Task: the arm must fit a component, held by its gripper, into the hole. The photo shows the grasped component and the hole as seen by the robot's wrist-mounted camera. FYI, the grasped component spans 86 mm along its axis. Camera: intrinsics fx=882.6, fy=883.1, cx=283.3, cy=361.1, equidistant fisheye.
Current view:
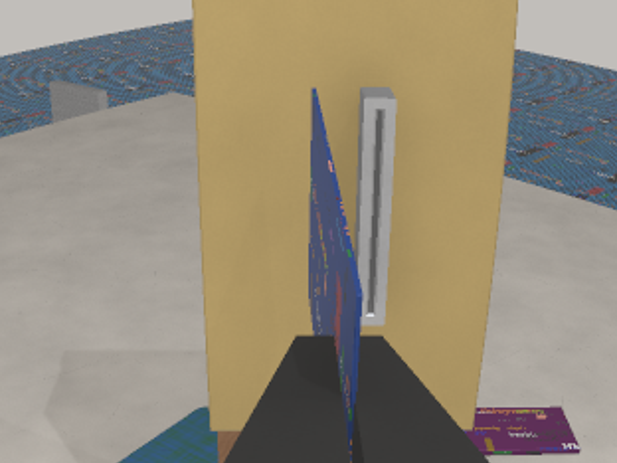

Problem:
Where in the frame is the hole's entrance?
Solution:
(375, 217)

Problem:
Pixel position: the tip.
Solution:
(311, 194)

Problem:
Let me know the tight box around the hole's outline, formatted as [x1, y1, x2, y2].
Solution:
[367, 114, 382, 312]

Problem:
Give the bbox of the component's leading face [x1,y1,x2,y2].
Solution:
[308, 93, 315, 285]

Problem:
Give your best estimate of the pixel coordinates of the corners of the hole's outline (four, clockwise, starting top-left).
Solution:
(376, 114), (382, 114), (373, 312), (367, 312)

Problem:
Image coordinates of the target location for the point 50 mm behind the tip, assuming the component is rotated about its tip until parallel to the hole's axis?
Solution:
(319, 286)

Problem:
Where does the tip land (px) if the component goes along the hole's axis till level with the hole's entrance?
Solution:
(311, 186)

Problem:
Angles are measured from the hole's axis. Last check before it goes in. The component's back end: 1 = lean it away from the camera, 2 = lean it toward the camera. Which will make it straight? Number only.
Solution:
2

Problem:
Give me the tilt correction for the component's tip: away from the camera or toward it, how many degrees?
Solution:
Away from the camera, 6.7°

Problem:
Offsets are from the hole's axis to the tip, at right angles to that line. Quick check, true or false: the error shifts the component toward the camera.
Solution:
True

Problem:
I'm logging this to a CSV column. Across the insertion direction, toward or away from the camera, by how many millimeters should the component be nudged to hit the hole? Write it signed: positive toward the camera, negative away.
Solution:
-10.8

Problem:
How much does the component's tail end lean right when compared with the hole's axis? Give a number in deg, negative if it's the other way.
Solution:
1.3

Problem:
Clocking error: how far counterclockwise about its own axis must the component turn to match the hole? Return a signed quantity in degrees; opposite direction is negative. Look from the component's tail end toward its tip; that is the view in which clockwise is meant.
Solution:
0.0

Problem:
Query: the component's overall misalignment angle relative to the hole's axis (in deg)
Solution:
6.8°
